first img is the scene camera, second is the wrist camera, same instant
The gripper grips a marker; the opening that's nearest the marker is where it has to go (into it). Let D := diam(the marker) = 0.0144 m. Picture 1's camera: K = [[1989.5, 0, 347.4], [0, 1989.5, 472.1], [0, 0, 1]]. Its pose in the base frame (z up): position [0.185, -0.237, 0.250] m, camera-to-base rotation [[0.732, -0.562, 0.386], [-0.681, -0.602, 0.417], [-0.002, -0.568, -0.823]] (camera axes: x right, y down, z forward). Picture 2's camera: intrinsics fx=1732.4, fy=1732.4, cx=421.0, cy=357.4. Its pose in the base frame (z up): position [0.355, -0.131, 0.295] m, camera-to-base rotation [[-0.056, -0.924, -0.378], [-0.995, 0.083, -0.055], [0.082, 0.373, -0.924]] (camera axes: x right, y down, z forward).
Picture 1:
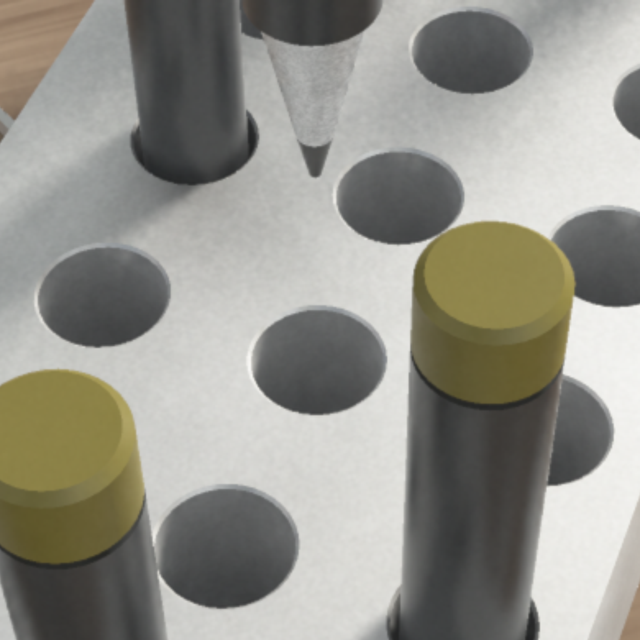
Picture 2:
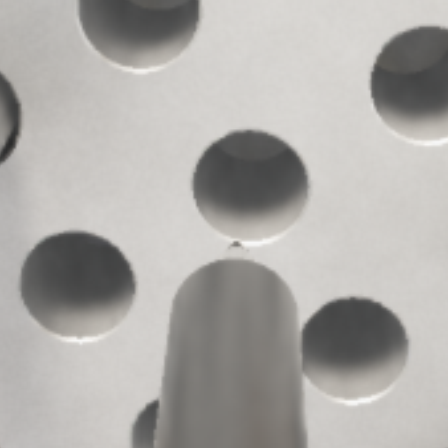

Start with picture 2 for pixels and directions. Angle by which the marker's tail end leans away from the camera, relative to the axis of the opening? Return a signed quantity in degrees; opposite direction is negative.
0
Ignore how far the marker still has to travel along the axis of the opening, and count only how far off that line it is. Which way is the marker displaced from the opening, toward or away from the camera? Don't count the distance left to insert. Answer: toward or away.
toward
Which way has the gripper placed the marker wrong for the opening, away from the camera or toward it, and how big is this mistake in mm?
Toward the camera, 1 mm.
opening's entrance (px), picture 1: (317, 359)
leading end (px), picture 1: (315, 172)
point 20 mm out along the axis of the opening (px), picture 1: (314, 253)
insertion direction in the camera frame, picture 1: [0.00, 0.57, 0.82]
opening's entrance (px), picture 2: (250, 187)
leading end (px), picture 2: (236, 246)
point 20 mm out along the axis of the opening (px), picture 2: (249, 230)
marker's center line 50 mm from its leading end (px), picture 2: (232, 404)
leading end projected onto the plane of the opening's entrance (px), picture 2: (240, 177)
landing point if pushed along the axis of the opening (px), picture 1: (319, 346)
